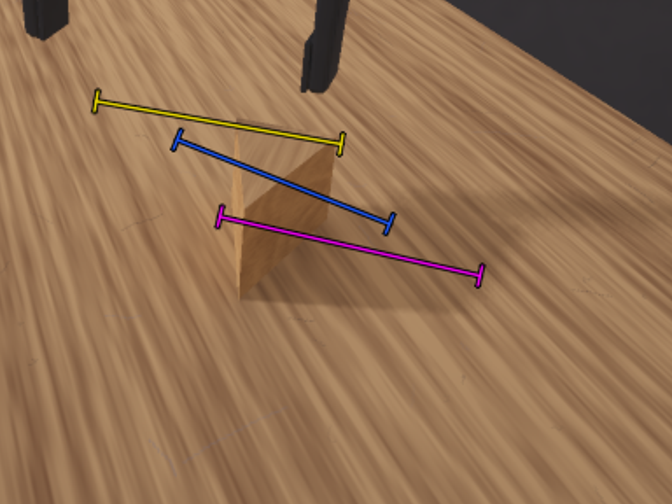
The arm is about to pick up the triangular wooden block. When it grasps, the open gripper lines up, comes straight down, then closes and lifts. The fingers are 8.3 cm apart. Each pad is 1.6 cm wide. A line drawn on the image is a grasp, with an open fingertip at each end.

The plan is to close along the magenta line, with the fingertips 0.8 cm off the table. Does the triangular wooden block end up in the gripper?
Yes.
